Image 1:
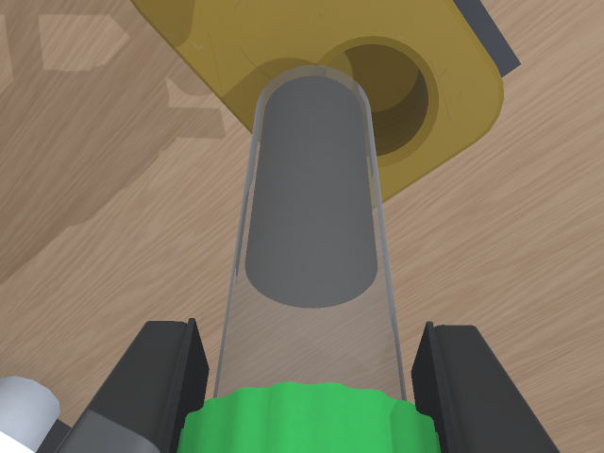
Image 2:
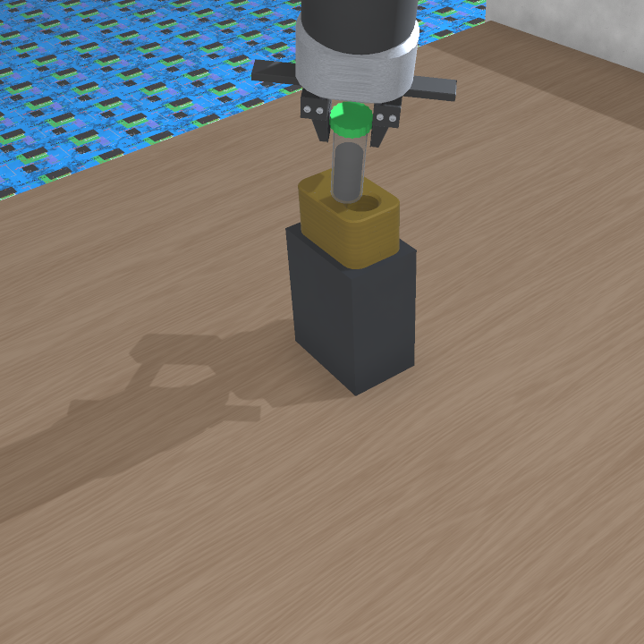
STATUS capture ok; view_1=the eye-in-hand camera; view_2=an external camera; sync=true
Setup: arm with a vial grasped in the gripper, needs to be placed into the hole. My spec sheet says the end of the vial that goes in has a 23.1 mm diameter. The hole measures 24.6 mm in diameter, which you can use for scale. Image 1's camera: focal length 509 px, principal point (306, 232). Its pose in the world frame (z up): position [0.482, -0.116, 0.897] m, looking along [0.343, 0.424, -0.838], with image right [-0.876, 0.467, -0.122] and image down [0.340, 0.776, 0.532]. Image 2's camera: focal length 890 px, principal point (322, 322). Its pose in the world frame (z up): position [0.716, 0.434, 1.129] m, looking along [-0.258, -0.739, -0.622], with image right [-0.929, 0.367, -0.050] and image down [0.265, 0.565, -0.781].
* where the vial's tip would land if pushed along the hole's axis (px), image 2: (346, 201)

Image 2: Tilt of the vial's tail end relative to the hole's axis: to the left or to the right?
right

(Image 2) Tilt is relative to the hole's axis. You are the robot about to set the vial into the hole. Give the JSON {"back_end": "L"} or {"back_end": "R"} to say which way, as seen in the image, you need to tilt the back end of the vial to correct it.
{"back_end": "L"}
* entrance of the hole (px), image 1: (369, 106)
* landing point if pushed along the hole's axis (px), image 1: (316, 104)
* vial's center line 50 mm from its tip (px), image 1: (310, 326)
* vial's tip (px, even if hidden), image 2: (346, 193)
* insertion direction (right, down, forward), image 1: [0.12, -0.53, 0.84]
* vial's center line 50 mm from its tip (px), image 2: (349, 141)
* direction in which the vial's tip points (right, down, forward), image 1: [0.02, -0.73, 0.68]

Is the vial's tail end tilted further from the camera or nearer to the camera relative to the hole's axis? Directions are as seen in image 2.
nearer

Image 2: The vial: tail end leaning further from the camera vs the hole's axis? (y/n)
no

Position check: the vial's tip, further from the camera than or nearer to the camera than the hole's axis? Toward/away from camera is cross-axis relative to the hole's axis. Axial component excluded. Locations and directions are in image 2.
further

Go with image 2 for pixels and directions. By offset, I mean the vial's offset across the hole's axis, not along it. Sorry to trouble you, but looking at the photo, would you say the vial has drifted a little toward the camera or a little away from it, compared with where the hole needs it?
away
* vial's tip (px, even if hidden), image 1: (313, 115)
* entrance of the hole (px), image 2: (362, 201)

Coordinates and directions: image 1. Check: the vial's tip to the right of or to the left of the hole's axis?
left

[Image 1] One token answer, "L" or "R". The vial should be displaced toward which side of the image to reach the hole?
R

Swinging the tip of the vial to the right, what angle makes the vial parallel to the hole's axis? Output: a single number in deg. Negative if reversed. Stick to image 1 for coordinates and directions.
7.9

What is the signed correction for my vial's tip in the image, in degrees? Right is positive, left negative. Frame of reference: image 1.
7.9°

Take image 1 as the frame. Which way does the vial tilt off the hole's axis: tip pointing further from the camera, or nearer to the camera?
nearer

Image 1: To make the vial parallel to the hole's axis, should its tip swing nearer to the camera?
no
